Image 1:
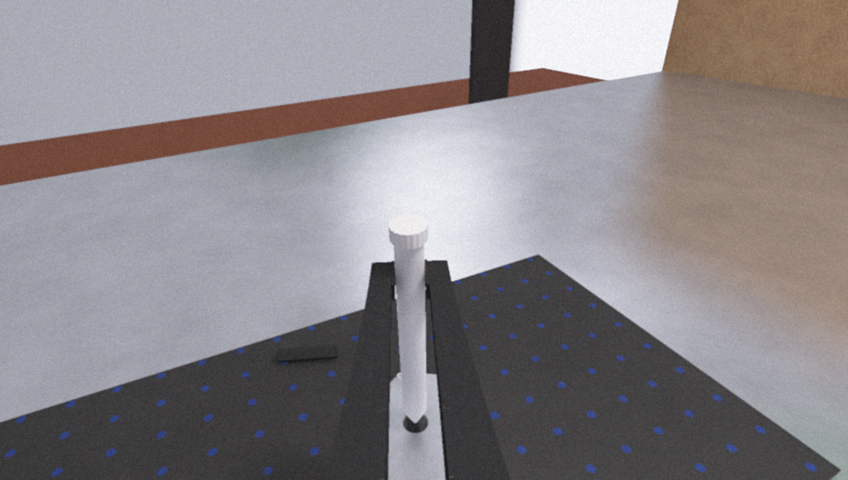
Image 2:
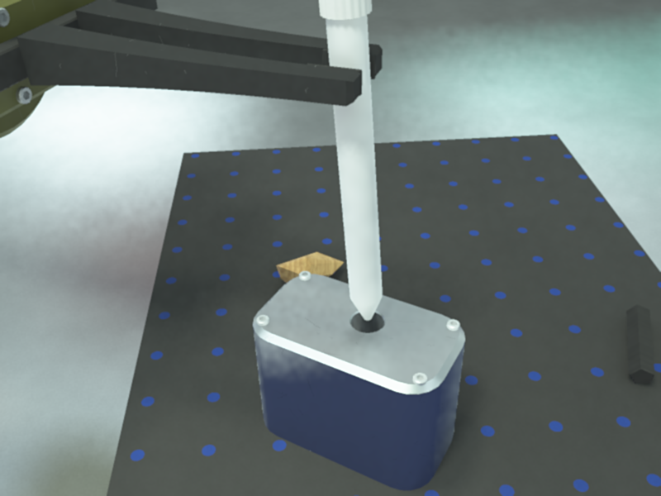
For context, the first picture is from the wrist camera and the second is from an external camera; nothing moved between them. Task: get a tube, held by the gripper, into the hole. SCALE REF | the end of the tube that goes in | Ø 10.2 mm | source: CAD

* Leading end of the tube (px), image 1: (415, 420)
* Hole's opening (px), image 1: (415, 421)
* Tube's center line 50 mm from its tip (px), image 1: (412, 340)
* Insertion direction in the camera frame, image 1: [0.02, 0.87, 0.50]
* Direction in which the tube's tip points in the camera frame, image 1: [0.02, 0.83, 0.56]
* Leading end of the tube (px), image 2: (367, 317)
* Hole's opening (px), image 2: (367, 320)
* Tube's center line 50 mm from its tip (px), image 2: (358, 181)
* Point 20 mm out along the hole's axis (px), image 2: (368, 271)
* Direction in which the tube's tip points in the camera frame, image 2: [0.09, 0.83, 0.56]
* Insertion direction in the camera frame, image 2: [0.02, 0.81, 0.58]
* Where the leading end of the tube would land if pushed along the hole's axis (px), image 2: (367, 320)
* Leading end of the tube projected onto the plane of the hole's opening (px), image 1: (415, 422)
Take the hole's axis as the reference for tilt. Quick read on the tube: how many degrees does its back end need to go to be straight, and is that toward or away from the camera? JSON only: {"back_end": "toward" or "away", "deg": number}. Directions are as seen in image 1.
{"back_end": "away", "deg": 4}
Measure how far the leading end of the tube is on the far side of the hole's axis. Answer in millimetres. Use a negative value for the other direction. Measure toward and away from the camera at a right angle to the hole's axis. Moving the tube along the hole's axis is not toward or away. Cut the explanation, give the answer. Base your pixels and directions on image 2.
0
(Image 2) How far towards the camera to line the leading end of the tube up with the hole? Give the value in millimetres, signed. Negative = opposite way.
0
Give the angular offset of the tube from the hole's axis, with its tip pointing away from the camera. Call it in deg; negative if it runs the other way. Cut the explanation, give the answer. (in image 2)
-1
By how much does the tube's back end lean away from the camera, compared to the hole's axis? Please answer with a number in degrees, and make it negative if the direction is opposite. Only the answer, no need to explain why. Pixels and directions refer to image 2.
1
